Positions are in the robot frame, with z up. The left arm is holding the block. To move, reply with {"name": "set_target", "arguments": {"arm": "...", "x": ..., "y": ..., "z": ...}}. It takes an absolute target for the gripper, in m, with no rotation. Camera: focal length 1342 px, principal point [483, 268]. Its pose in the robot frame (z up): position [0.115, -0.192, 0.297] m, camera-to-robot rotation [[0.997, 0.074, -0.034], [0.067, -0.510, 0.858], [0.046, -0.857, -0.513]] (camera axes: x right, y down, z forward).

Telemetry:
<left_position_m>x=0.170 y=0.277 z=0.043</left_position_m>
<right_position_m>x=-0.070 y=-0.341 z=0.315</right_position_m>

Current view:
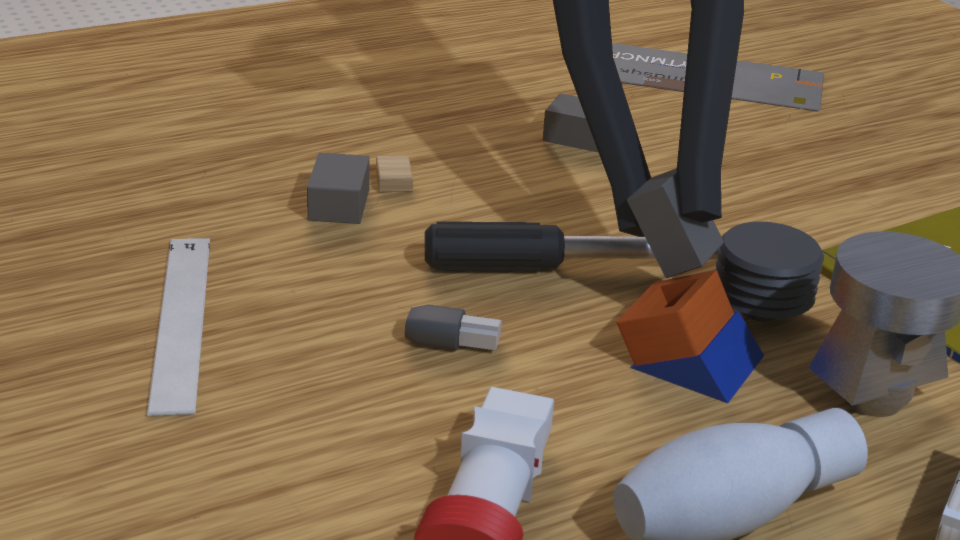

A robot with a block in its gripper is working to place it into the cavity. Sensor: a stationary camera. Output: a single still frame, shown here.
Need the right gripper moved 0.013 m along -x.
{"name": "set_target", "arguments": {"arm": "right", "x": -0.083, "y": -0.341, "z": 0.315}}
